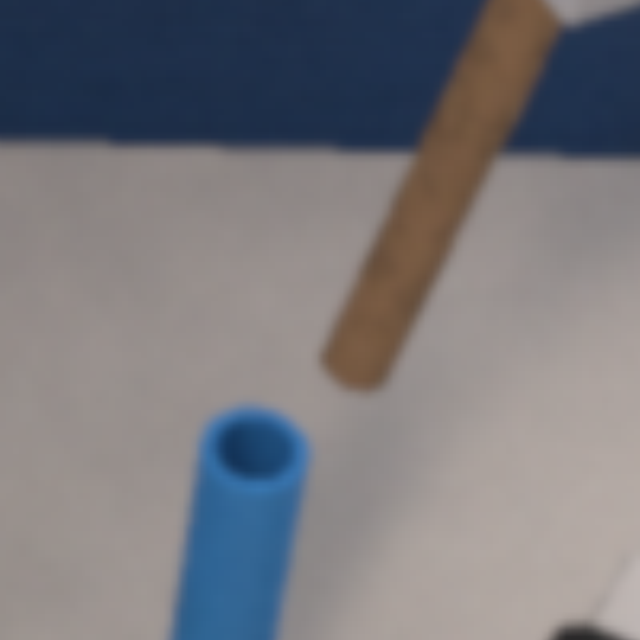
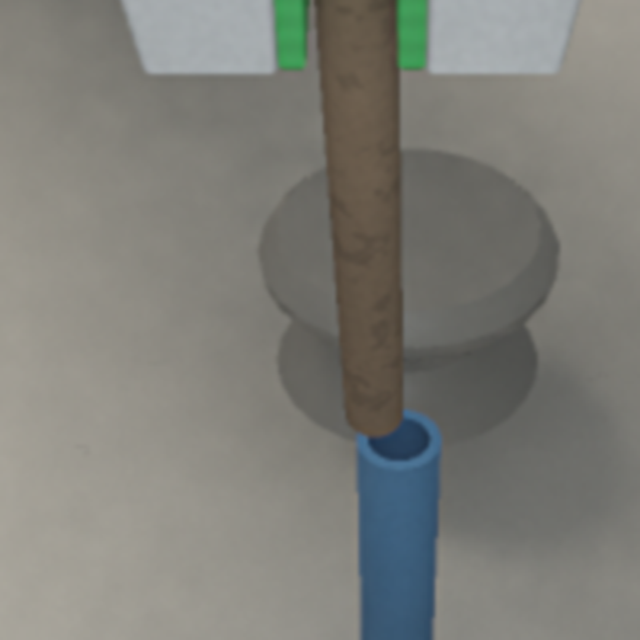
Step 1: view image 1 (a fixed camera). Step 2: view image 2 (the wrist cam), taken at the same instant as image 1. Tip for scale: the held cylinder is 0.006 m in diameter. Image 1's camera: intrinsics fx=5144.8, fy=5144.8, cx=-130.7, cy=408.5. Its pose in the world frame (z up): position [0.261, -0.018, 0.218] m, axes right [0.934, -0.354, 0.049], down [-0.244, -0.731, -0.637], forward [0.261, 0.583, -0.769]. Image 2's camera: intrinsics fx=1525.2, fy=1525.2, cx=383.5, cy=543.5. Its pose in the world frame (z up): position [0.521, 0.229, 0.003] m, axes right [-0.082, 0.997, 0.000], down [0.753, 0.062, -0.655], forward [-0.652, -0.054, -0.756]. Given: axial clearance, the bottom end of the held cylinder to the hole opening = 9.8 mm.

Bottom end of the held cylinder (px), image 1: (351, 372)
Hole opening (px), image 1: (254, 449)
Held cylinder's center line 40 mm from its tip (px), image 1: (521, 19)
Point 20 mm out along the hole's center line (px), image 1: (281, 293)
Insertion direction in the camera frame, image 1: [-0.05, 0.64, 0.77]
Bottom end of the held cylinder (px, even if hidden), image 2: (374, 416)
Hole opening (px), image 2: (399, 439)
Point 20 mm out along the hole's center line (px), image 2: (400, 297)
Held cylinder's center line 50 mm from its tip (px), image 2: (358, 48)
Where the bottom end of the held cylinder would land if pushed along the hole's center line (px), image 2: (375, 482)
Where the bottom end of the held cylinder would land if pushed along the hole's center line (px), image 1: (337, 447)
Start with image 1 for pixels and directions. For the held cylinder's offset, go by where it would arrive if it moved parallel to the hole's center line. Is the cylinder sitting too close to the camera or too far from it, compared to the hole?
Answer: Too far
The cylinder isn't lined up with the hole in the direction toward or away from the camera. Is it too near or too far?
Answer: Too far
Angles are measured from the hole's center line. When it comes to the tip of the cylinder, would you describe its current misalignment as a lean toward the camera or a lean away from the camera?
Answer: Toward
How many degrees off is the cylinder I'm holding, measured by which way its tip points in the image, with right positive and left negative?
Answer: -11.5°
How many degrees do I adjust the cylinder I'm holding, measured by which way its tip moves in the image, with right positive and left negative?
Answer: 11.5°
